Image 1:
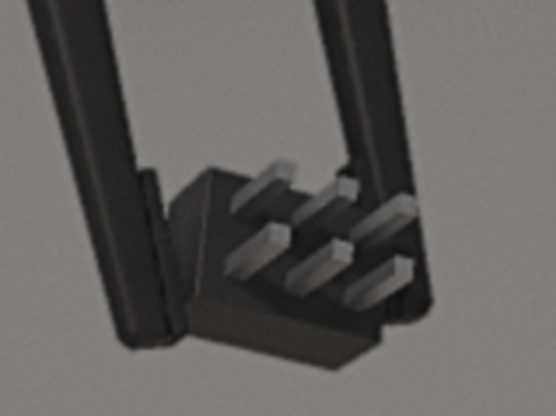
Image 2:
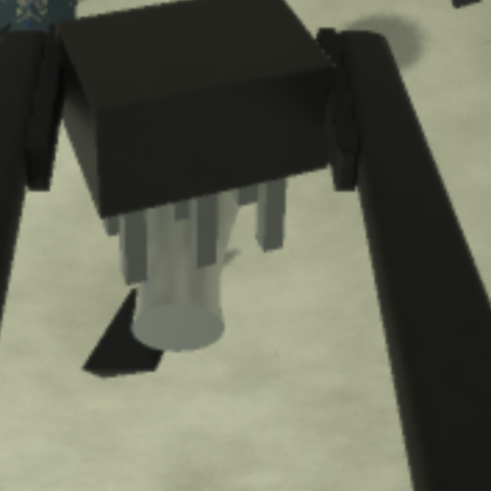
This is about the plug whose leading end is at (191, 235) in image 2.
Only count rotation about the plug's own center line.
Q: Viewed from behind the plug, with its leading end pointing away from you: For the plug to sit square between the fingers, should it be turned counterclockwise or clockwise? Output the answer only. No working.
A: clockwise
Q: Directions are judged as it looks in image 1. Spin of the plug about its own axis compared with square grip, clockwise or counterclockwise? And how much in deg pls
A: clockwise, 18.6 degrees
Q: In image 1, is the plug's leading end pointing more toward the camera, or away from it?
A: toward
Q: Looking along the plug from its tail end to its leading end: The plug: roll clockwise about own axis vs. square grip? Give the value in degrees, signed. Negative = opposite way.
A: -18.6
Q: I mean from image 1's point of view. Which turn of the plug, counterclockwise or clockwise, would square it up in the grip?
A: counterclockwise
